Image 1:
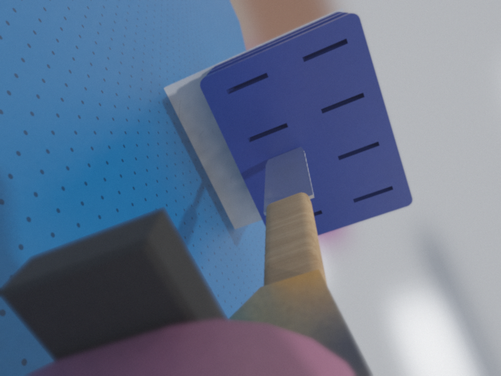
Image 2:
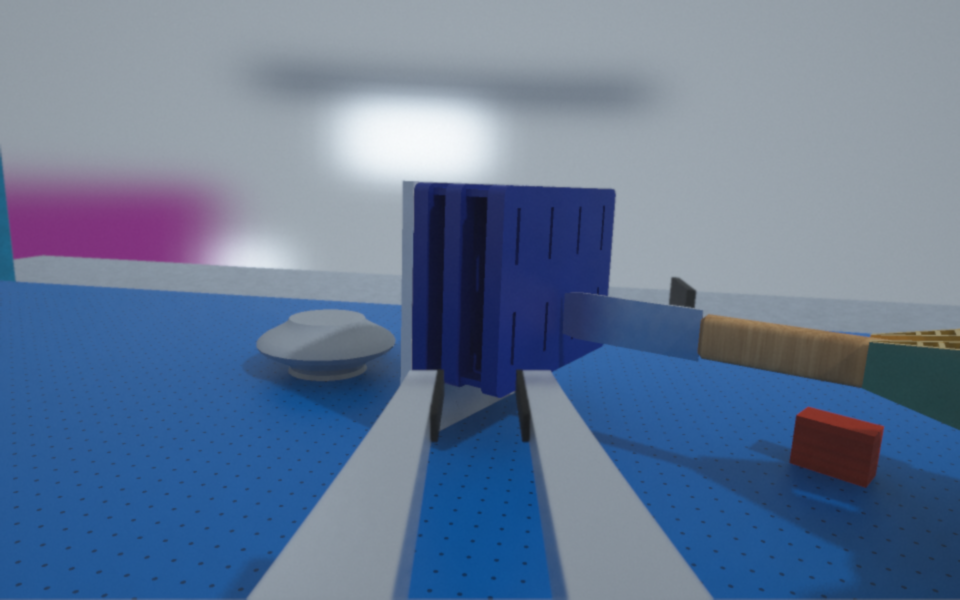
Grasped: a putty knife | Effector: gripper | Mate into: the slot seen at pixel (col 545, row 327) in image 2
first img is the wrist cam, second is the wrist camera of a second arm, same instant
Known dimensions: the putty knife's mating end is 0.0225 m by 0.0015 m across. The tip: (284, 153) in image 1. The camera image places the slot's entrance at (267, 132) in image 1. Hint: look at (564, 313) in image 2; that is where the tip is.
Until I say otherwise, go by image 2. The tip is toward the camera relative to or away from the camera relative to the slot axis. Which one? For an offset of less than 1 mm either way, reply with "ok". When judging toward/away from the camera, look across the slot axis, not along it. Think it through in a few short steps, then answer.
Image 2: tip at (564, 313), slot at (545, 327)
Image 1: tip at (284, 153), slot at (267, 132)
Let g be the gap along the axis, d the offset away from image 2's camera, and s the offset downward in image 2
s ≈ -7.9 mm
In image 2 it looks 7.5 mm out along the axis: 0.89 g + 0.45 d + 0.01 s = 7.5
In image 1 it looks 11.5 mm out along the axis: 0.29 g + 0.94 d + 0.17 s = 11.5
Solving: g = 1.9 mm, d = 13.1 mm
Final answer: away

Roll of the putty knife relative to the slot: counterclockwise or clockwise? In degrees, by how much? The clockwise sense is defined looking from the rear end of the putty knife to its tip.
counterclockwise, 1°

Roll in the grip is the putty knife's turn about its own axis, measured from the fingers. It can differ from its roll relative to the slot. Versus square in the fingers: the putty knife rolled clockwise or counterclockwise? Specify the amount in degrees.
counterclockwise, 1°

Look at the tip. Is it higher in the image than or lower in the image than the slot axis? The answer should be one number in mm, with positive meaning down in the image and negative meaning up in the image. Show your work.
Tip at (564, 313), slot at (545, 327)
Gap along the axis ≈ 1.8 mm
Pushed straight in, it lands at (560, 312)
Its miss has a component of 16.6 px up in the image
Scale that way ≈ 2.11 px/mm
Offset = 16.6 / 2.11 = 7.9 mm
Final answer: -7.9
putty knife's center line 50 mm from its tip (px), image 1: (287, 191)
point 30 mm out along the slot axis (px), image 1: (267, 150)
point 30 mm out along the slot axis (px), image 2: (606, 338)
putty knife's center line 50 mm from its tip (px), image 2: (667, 330)
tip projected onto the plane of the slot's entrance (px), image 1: (284, 152)
